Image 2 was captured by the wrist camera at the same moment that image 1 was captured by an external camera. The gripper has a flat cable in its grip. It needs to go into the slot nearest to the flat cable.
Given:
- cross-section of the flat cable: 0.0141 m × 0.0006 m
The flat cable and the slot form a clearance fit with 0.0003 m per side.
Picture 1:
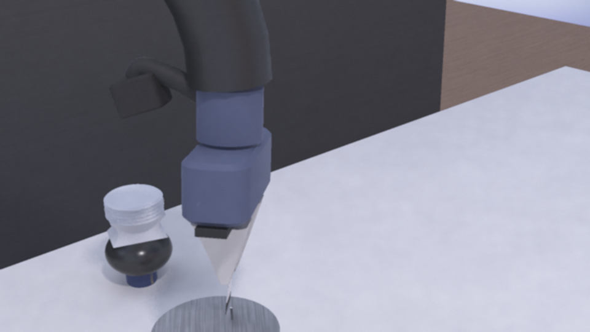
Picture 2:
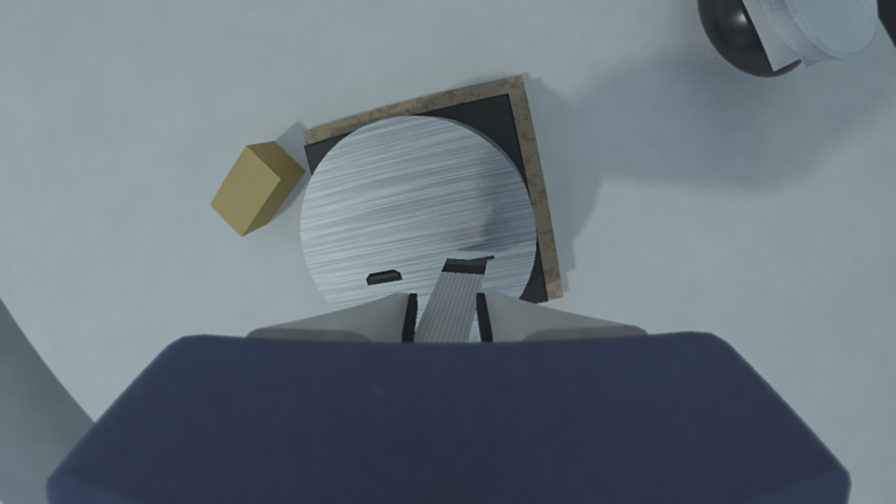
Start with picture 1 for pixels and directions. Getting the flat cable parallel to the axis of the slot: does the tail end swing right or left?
Left
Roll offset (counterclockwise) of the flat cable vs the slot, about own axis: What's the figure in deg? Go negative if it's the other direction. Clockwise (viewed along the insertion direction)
-13
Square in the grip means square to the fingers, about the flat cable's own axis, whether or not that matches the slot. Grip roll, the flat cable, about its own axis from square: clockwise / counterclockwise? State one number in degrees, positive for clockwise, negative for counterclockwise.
-1
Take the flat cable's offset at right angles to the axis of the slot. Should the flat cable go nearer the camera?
No
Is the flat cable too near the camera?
Yes
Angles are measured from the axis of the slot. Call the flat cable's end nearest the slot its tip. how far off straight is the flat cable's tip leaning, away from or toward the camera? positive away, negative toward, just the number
+5°
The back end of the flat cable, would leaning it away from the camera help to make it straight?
Yes
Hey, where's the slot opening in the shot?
(231, 313)
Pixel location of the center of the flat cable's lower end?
(227, 308)
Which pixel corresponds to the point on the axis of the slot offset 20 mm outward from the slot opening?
(230, 289)
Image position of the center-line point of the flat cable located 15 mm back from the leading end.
(229, 291)
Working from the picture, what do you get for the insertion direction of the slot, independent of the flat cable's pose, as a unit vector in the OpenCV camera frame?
[0.02, 0.91, 0.40]
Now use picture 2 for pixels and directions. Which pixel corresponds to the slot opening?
(473, 261)
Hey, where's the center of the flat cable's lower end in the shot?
(467, 260)
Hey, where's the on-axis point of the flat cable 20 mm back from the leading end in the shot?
(457, 289)
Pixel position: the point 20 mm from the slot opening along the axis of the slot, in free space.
(469, 281)
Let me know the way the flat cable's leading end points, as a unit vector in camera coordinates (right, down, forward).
[0.18, -0.42, 0.89]
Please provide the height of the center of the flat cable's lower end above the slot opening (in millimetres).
5 mm
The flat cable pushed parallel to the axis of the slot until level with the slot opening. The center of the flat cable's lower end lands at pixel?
(468, 255)
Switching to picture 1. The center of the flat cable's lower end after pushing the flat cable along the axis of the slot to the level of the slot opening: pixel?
(228, 314)
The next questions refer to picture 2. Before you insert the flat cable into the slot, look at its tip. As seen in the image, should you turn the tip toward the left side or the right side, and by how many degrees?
The left side, 2 degrees
